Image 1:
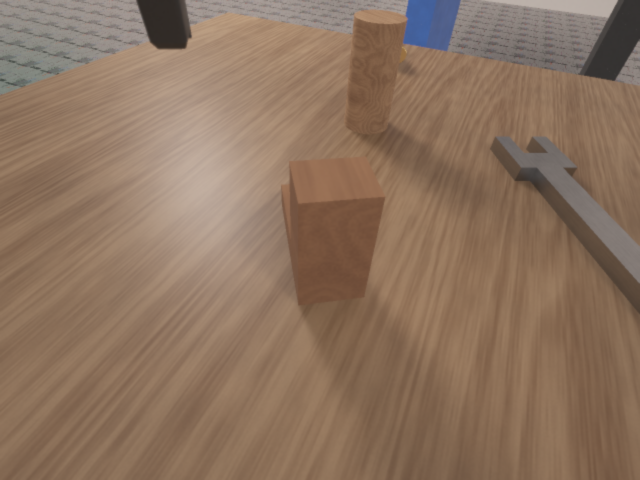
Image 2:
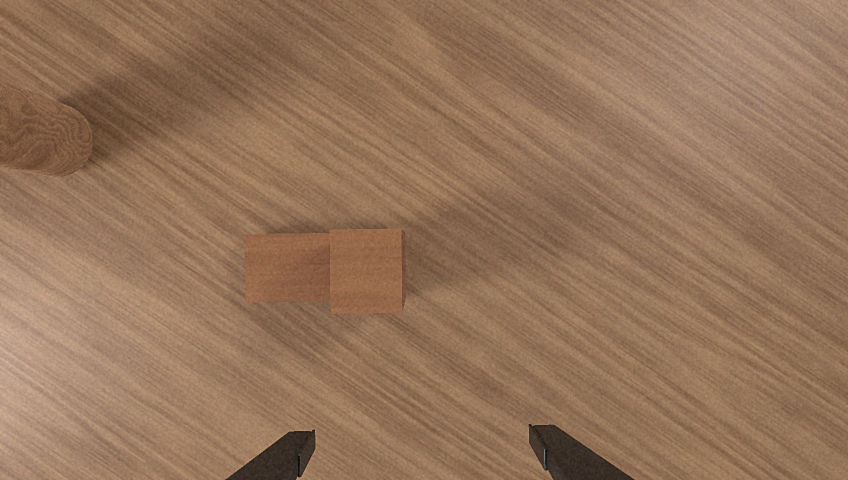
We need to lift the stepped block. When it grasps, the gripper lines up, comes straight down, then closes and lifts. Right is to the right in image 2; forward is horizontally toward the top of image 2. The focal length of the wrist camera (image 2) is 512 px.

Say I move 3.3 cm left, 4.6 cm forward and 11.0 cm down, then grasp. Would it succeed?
Yes.
